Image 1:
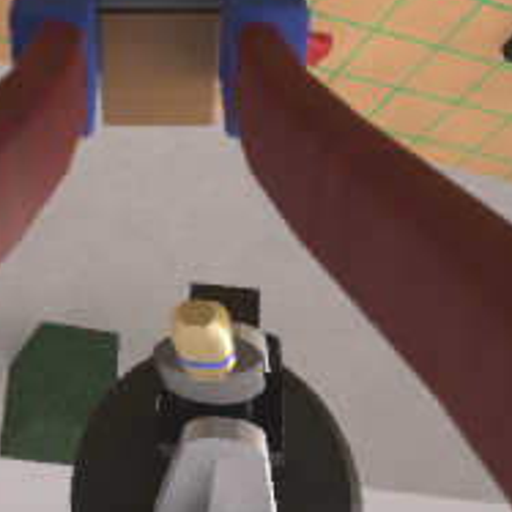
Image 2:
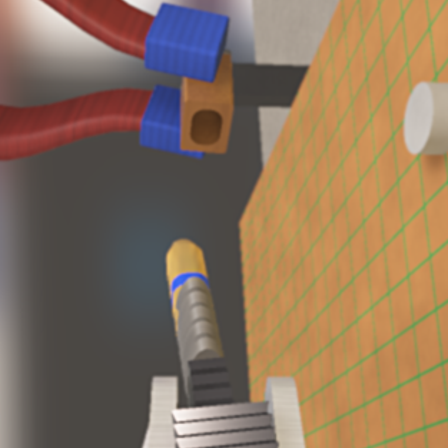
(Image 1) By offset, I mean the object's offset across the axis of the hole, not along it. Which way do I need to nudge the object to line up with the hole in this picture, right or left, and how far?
Left, 6.7 mm

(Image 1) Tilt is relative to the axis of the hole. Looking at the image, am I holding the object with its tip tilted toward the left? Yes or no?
Yes

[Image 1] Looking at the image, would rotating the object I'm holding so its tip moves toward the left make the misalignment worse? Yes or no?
Yes

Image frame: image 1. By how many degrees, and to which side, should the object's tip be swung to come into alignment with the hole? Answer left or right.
7.0 degrees, right

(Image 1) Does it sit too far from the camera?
No.

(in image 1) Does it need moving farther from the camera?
Yes.

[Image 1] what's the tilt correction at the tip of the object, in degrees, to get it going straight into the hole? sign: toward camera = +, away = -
-6.8°
